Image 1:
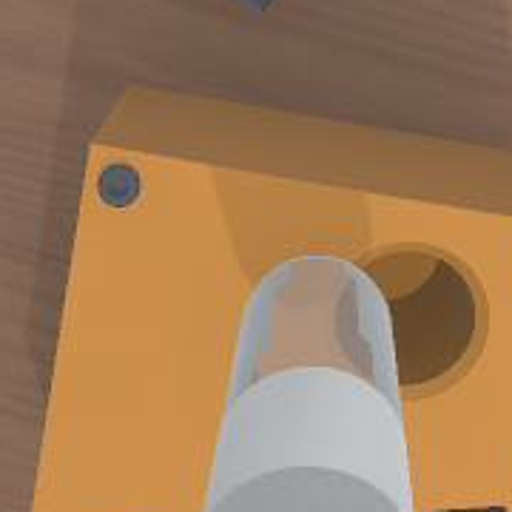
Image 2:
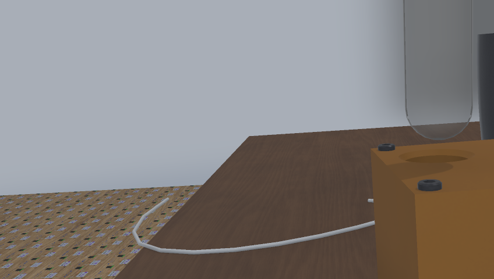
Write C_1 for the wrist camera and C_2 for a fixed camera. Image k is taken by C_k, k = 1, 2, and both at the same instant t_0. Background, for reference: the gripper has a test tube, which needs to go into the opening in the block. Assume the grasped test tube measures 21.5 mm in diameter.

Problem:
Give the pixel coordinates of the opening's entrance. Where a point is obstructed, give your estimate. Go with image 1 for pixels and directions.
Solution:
(406, 323)

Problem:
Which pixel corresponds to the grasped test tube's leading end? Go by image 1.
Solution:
(317, 307)

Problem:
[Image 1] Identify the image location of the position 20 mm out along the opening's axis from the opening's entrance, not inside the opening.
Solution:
(418, 364)

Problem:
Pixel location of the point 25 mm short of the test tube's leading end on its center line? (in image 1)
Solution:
(315, 364)

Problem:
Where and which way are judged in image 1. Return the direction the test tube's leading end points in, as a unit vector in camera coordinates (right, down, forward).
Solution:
[0.11, -0.12, 0.99]

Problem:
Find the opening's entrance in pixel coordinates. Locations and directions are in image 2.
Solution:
(436, 155)

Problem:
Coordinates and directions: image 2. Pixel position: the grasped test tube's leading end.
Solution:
(438, 138)

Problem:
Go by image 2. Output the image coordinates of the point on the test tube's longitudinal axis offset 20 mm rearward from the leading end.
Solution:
(438, 79)

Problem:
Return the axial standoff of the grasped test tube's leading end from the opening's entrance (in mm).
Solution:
8.6 mm

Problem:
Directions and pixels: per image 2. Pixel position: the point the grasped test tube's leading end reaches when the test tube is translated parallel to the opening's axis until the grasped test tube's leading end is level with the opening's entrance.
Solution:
(439, 163)

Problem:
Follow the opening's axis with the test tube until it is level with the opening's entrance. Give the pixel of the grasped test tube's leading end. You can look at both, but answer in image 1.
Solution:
(315, 291)

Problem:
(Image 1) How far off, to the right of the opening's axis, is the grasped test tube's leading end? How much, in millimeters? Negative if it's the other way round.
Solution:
-12.9

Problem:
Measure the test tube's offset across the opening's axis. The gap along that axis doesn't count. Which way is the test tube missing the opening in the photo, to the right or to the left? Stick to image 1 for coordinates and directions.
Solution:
It's missing it to the left.

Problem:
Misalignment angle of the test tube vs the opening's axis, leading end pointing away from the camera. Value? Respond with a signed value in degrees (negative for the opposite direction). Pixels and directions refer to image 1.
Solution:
0

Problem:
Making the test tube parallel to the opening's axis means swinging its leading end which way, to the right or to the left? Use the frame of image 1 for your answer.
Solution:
left

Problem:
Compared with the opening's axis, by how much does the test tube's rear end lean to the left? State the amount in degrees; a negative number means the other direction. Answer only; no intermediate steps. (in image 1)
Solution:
2

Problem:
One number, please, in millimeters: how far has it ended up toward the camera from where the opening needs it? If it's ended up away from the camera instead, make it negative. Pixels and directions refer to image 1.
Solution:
+8.2 mm

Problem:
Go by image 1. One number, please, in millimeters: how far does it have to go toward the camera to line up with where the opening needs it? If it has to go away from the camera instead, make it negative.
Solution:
-8.2 mm
